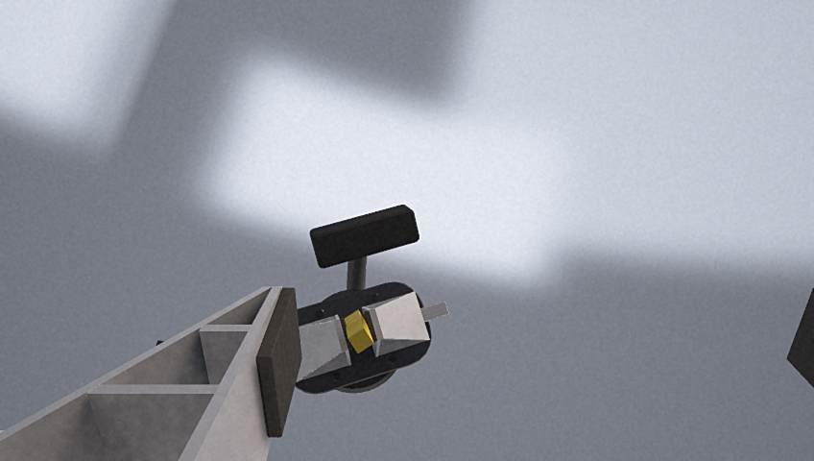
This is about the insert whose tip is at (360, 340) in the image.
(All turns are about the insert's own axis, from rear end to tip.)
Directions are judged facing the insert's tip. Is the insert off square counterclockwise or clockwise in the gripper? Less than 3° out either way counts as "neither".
Counterclockwise

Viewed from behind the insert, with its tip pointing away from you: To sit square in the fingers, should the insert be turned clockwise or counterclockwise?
Counterclockwise
